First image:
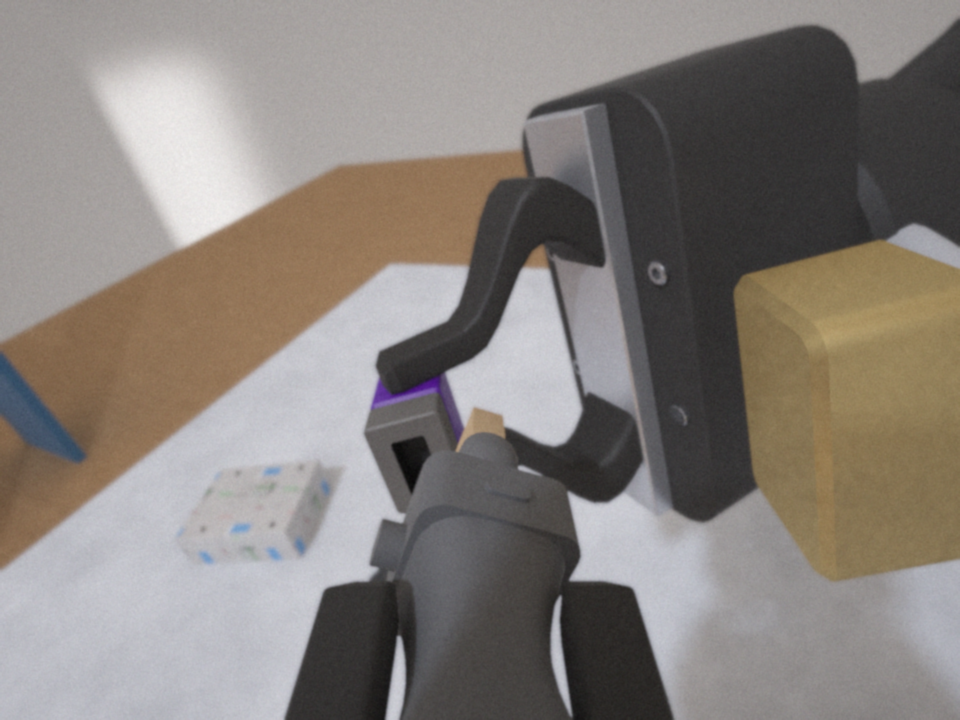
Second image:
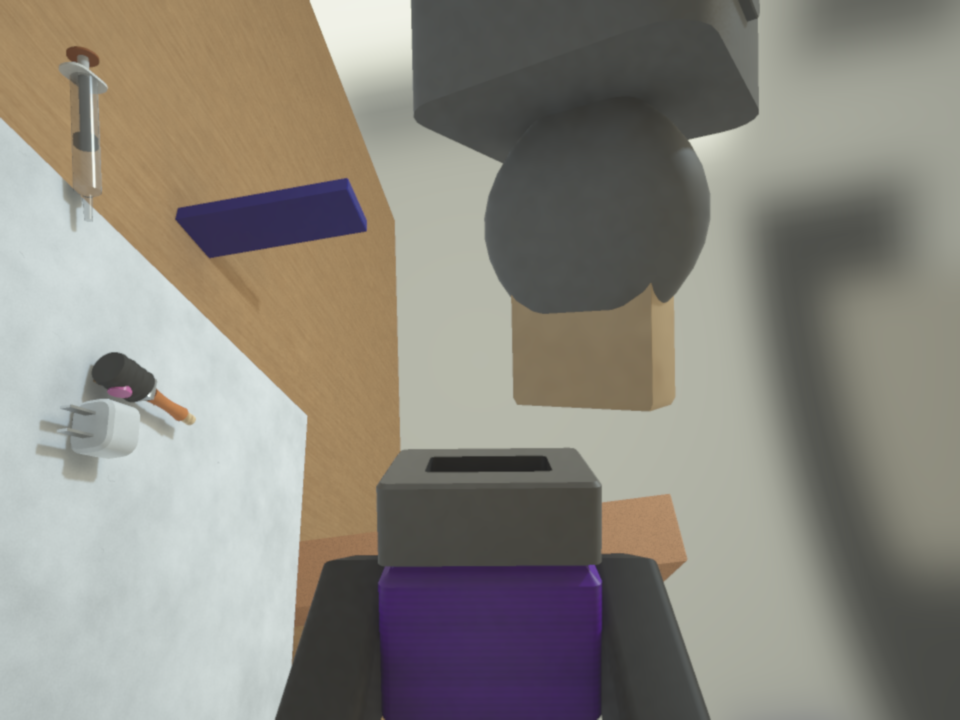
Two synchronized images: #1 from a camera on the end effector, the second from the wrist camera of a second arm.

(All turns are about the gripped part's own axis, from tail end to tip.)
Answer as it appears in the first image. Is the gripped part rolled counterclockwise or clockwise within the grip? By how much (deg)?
clockwise, 19°

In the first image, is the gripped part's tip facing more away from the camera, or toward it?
away

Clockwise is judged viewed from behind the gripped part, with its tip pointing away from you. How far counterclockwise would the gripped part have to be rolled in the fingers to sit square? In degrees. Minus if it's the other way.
19
